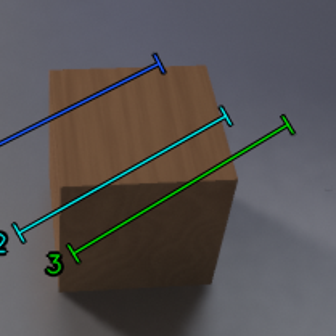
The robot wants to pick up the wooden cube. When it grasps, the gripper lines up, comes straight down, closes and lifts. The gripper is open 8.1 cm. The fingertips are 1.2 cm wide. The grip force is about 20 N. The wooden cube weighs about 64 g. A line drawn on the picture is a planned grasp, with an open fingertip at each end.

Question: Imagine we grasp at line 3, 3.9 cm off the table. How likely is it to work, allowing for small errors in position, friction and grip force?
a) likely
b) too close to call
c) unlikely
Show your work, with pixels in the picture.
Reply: Open fingertips: (73, 253) and (287, 124)
Way in: clear.
The fingers overlap it by 0.8 cm from their tips.
They meet a corner or a slope.
That's too steep for friction to hold.
Answer: c
